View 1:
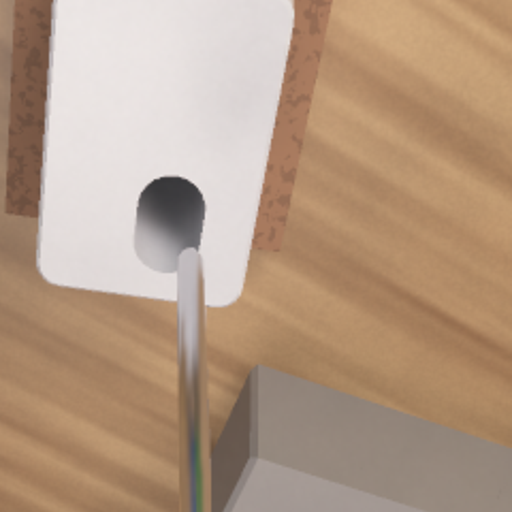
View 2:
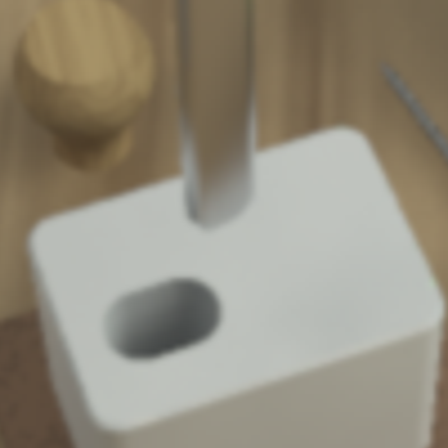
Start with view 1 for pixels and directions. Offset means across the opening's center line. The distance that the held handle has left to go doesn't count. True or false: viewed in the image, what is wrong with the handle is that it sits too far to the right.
True
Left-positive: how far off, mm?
-3.4 mm
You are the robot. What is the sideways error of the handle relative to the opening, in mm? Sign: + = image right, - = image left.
+3.4 mm
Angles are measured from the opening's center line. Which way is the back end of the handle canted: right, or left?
It's canted right.
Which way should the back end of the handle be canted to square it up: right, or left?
It should be canted left.
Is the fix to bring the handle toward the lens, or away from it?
Away from the lens, 7.4 mm.
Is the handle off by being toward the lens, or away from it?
Toward the lens, 7.4 mm.
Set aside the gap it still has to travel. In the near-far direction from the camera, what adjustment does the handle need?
Move it farther from the camera.
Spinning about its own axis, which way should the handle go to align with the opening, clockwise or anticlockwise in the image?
It should go clockwise.
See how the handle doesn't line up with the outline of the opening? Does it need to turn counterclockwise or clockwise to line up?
clockwise
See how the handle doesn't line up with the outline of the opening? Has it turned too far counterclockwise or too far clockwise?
counterclockwise
